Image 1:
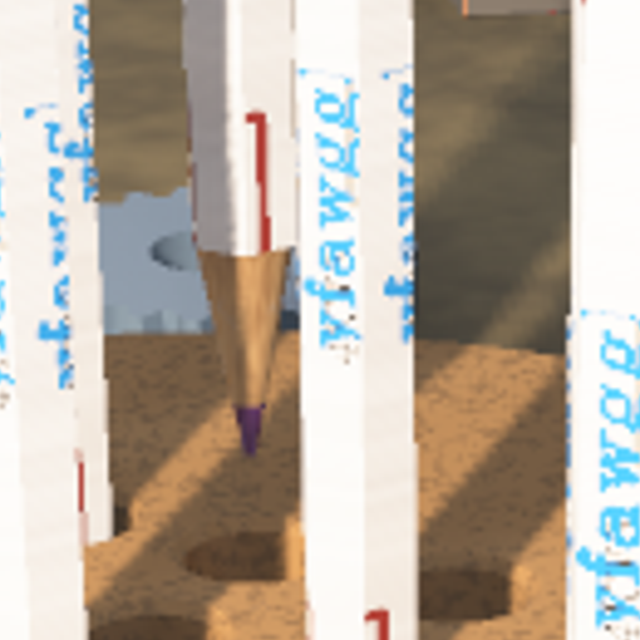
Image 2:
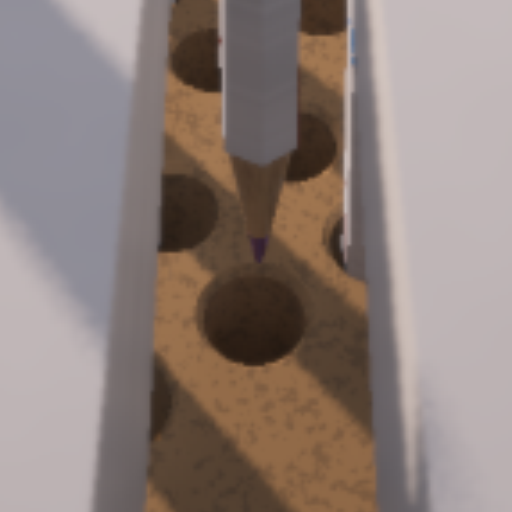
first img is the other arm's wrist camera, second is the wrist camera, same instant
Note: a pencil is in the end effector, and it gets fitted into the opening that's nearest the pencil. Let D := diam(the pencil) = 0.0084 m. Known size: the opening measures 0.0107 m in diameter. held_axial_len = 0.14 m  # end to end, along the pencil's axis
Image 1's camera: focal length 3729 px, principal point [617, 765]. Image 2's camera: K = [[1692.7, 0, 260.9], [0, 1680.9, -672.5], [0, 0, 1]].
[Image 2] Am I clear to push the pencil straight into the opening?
Yes. It's lined up and straight, so slide it straight in.
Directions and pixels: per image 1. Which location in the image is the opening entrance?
[255, 549]
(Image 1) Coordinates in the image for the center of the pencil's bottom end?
[250, 453]
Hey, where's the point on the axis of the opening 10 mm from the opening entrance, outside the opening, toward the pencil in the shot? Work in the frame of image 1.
[252, 424]
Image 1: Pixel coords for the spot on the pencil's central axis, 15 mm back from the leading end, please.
[244, 260]
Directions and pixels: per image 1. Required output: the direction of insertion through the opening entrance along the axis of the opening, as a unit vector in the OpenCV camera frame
[-0.02, 0.89, 0.46]
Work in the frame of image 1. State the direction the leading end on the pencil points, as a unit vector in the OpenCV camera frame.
[-0.02, 0.89, 0.46]
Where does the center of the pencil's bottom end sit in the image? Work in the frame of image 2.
[258, 259]
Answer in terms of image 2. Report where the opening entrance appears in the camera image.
[254, 313]
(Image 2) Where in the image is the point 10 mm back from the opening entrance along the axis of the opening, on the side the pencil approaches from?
[254, 241]
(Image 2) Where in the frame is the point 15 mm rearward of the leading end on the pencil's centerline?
[259, 146]
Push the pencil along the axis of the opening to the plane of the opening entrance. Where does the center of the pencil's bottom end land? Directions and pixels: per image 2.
[259, 313]
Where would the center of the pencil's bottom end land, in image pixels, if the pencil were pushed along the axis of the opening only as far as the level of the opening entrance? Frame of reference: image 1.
[252, 547]
